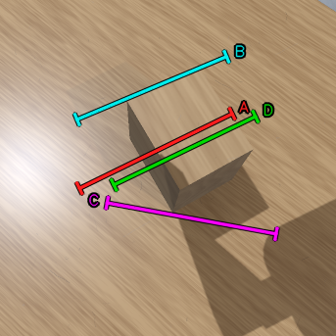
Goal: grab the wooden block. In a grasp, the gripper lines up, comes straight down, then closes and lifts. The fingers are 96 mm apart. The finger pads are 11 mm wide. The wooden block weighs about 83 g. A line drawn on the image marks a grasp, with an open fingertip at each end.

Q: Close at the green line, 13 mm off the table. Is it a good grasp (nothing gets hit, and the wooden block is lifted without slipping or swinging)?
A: Yes
